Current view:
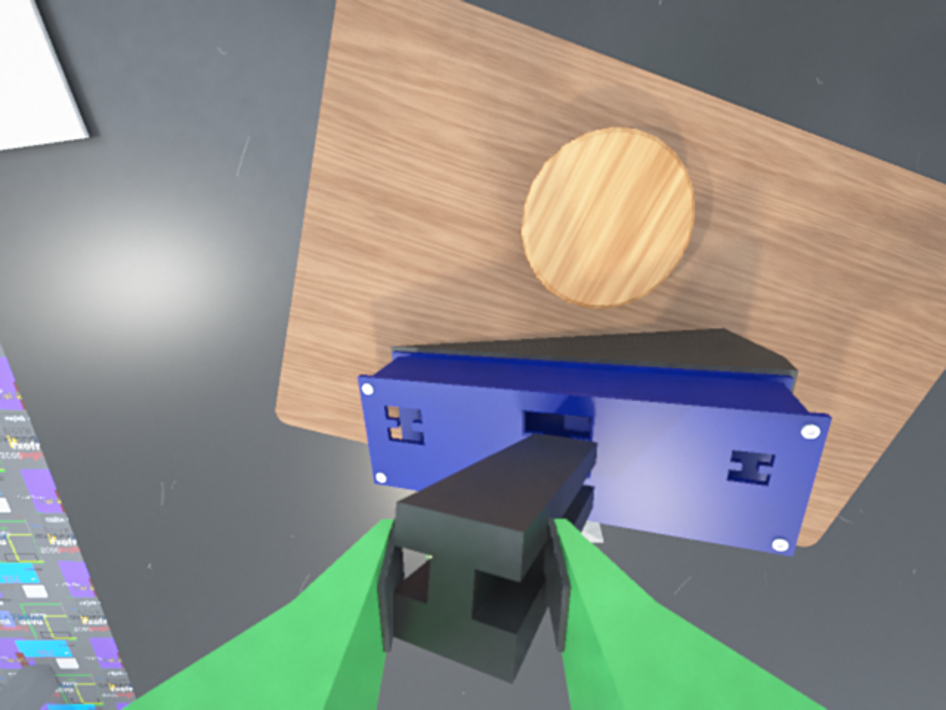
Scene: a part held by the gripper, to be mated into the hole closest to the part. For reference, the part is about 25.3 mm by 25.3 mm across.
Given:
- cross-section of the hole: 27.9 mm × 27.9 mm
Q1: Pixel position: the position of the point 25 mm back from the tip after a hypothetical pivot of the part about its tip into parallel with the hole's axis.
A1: (554, 511)
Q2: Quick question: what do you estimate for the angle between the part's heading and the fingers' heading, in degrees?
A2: 31
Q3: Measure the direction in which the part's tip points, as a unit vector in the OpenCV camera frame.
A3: [0.40, 0.03, 0.92]
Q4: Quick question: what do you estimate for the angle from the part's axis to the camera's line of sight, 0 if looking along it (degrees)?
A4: 17
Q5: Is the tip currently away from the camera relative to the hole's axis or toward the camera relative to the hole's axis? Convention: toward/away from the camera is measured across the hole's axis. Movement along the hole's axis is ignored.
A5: Away
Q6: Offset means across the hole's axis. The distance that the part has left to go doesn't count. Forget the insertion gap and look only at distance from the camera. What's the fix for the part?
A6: Move it toward the camera.
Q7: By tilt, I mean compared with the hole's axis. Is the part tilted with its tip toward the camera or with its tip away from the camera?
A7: It's tilted 21° with its tip away from the camera.
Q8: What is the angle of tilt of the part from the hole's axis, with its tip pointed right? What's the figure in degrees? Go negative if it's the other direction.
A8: 9
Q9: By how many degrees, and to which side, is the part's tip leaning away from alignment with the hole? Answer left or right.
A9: 9 degrees, right
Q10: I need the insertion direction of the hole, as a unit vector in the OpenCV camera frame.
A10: [0.30, -0.35, 0.89]
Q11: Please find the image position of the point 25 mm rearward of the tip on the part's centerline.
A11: (548, 484)
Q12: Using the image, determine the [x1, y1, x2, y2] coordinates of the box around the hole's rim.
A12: [523, 412, 591, 476]
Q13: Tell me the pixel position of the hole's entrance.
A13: (556, 444)
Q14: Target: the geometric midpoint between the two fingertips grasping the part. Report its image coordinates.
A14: (473, 547)
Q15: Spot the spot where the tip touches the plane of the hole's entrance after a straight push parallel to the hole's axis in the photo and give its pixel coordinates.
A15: (566, 451)
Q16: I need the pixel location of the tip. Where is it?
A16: (562, 469)
